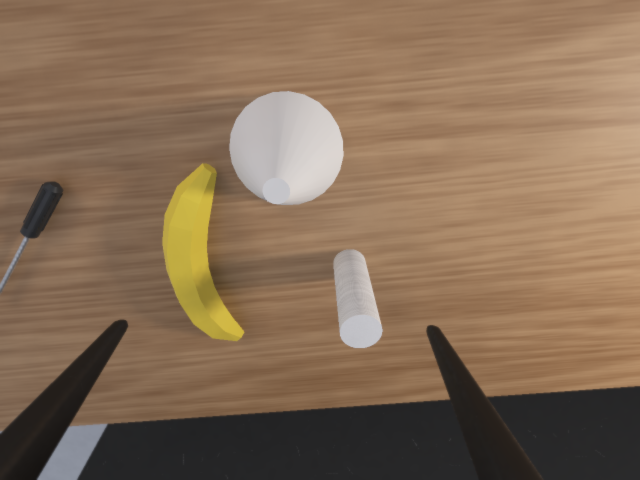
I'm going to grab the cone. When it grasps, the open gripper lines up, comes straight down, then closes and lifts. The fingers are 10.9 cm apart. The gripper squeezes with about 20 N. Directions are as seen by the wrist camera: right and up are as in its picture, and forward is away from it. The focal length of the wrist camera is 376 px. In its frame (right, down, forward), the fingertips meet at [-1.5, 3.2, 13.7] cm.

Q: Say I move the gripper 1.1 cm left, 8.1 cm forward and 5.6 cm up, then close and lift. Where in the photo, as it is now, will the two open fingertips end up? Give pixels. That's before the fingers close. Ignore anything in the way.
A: [180, 195] and [368, 201]

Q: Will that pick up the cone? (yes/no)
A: no

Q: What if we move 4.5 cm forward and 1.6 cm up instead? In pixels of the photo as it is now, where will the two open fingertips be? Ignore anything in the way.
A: [175, 270] and [400, 274]

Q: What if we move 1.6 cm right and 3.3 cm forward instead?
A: [200, 307] and [440, 312]
